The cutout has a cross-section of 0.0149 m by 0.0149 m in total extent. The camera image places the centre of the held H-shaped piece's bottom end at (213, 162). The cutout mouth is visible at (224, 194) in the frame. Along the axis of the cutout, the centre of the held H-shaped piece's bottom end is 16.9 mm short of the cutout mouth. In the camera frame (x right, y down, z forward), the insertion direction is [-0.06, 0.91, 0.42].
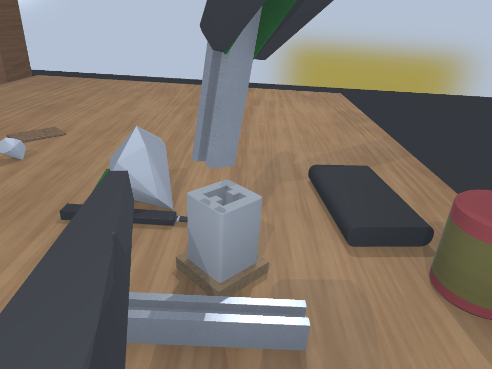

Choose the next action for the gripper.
Tilt the held H-shaped piece's tail end 7° left and 6° to the near side, pivoting on its tip. Shift the held H-shaped piece 5.7 mm right and 0.9 mm to the far side. Then slide it straight in.
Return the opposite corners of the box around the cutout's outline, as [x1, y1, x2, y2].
[203, 186, 245, 204]
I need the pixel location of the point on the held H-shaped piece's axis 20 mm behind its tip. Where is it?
(219, 119)
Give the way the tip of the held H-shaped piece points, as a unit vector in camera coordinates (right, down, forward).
[-0.18, 0.94, 0.31]
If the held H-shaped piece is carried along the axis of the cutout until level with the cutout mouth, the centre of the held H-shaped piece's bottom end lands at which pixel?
(212, 195)
